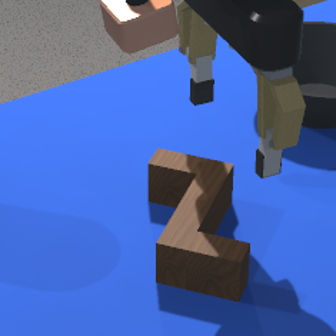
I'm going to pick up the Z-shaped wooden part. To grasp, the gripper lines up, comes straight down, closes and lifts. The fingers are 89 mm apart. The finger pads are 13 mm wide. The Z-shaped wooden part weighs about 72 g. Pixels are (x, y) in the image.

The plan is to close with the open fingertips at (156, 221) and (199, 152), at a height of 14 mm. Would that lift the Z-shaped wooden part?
Yes.
